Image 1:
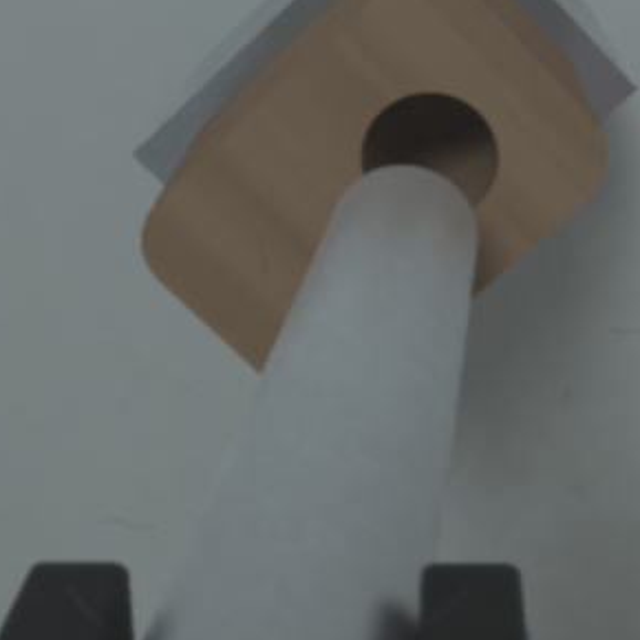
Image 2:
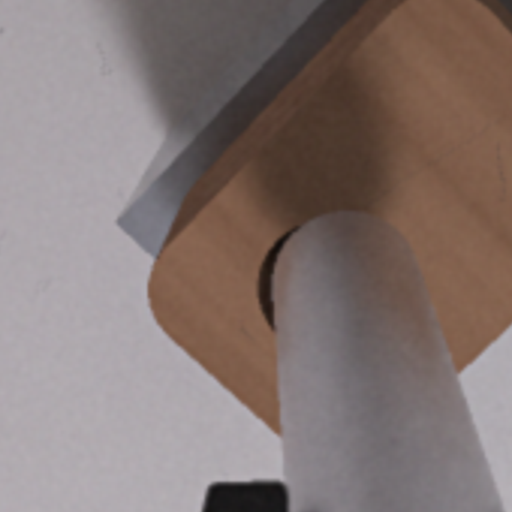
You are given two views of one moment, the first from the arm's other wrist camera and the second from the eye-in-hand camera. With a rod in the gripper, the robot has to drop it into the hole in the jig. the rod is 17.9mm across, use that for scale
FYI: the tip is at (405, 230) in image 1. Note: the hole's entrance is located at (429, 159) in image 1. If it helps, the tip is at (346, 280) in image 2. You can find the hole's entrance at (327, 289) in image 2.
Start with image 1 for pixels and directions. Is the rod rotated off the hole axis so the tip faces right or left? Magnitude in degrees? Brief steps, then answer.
Tip at (405, 230)
50 mm back along its center line: (347, 436)
If it were straight, that would be at (392, 441)
The difference has a component of 45.0 px left
At about 11.64 px/mm, that's 45.0 / 11.64 = 3.9 mm
Its back end leans asin(3.9 / 50) = 4° that way, so its tip points right
=> Right, 4°

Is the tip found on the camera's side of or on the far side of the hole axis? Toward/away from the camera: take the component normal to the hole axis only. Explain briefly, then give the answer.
Image 1: tip at (405, 230), hole at (429, 159)
Image 2: tip at (346, 280), hole at (327, 289)
Let g be the gap along the axis, d the offset away from image 1's camera, and s the offset to the right in image 1
s ≈ -2.7 mm
In image 1 it looks 8.9 mm out along the axis: 0.31 g + 0.95 d + 0.02 s = 8.9
In image 2 it looks -1.3 mm out along the axis: 0.28 g - 0.95 d + 0.11 s = -1.3
Solving: g = 13.5 mm, d = 5.0 mm
=> Far side
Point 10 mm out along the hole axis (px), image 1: (429, 183)
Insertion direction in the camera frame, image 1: [0.01, -0.30, 0.96]
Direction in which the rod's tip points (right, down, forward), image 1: [0.08, -0.29, 0.95]
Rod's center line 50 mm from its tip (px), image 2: (375, 428)
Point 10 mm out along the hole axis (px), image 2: (325, 312)
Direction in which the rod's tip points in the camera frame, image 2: [-0.06, -0.42, 0.91]
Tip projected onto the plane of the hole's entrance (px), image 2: (348, 251)
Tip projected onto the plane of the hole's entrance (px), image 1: (407, 194)
